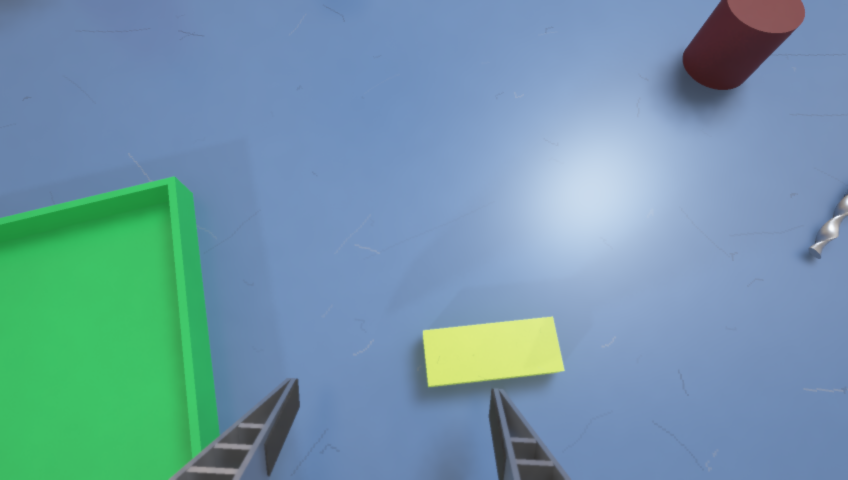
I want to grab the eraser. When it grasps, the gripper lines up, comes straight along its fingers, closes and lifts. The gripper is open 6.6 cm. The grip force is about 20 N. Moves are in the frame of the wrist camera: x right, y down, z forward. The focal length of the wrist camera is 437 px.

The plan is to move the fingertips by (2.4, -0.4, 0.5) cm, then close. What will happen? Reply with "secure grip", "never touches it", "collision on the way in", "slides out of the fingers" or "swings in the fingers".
never touches it

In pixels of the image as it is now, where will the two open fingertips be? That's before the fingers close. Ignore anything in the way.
(370, 376) and (555, 385)

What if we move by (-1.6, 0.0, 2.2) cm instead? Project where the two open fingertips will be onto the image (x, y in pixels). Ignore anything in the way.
(275, 374) and (442, 383)
